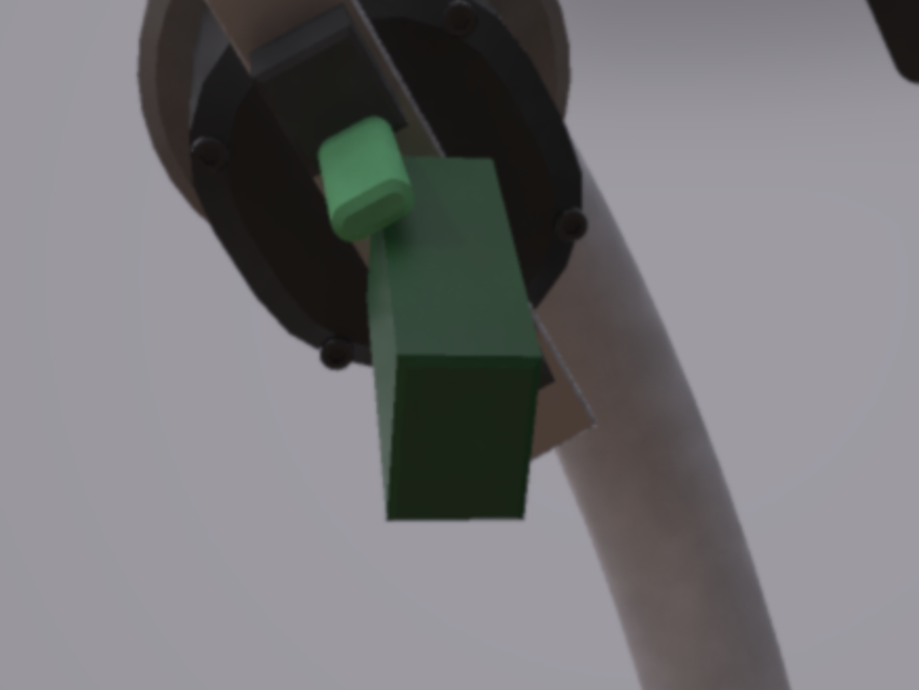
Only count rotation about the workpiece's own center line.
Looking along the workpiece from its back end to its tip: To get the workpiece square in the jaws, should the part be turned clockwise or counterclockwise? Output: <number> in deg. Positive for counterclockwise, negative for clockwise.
-32

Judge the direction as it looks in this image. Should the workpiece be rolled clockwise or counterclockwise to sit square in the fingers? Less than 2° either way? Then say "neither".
counterclockwise
